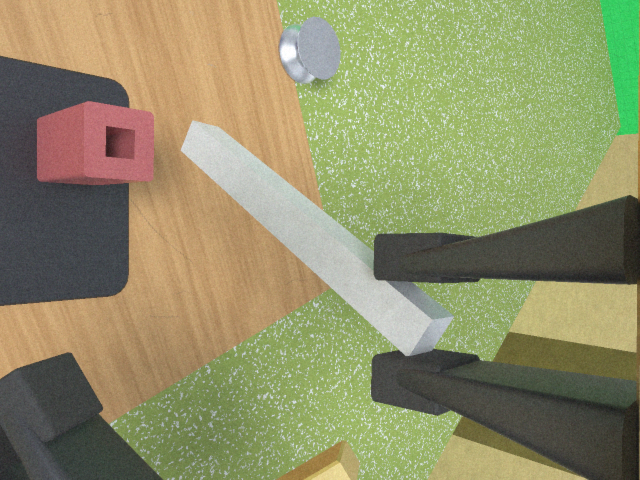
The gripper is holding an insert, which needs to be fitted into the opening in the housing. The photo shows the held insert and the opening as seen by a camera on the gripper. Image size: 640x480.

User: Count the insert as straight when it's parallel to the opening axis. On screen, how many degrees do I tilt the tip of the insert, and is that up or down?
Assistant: 30°, down
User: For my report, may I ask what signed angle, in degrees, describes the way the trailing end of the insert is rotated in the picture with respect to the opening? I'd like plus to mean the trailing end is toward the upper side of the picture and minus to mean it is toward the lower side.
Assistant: -30°
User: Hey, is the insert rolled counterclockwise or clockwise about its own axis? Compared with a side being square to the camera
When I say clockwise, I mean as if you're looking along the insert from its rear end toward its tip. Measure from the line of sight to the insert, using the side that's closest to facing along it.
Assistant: Counterclockwise
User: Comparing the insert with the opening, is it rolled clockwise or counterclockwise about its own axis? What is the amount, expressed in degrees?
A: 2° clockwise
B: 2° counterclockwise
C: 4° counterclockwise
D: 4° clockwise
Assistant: D
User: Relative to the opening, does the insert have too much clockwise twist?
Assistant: Yes.
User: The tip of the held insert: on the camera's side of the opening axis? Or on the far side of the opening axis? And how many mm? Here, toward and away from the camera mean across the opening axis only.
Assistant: 4 mm to the far side
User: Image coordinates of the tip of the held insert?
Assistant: (199, 138)
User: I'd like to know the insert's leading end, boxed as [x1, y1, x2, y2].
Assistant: [180, 120, 218, 155]
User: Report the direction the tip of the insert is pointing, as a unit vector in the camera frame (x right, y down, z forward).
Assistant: [-0.64, -0.55, 0.54]
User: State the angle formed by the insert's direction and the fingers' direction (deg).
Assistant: 33
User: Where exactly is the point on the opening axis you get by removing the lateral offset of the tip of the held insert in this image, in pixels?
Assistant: (184, 131)
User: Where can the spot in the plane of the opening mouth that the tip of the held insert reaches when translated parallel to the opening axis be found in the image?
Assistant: (134, 149)
